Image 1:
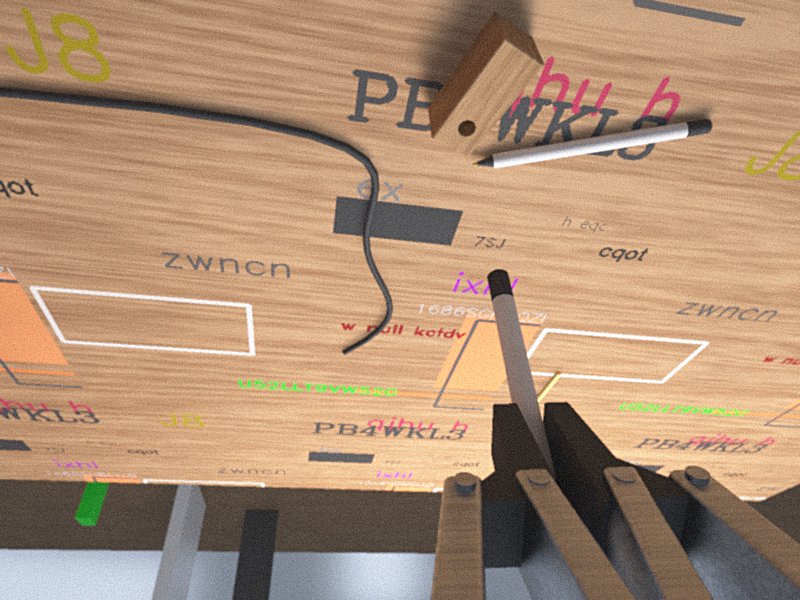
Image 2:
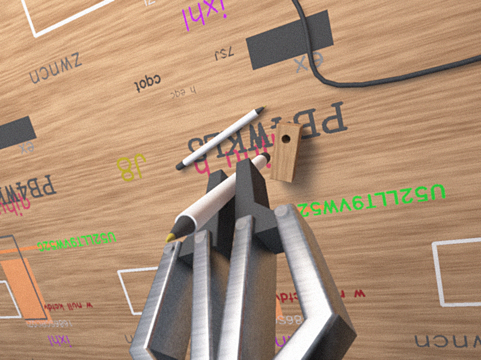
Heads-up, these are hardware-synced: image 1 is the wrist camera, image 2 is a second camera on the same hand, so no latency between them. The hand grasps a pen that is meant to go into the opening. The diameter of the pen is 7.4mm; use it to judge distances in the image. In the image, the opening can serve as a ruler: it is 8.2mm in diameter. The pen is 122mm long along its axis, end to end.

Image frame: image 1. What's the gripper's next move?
It's lined up and straight, so push it straight in.
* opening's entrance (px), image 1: [466, 128]
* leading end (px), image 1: [497, 274]
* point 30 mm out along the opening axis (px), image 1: [475, 168]
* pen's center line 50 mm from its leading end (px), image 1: [525, 405]
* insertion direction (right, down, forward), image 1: [-0.03, -0.78, 0.63]
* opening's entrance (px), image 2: [286, 139]
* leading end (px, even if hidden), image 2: [265, 157]
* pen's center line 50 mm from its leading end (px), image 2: [242, 176]
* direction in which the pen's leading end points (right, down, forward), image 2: [0.30, -0.25, 0.92]
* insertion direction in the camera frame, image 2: [0.29, -0.25, 0.92]
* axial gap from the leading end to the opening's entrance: 89 mm
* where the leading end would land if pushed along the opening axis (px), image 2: [286, 139]
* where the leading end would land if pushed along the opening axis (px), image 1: [466, 128]
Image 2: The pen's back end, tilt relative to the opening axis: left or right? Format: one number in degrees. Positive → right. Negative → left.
0
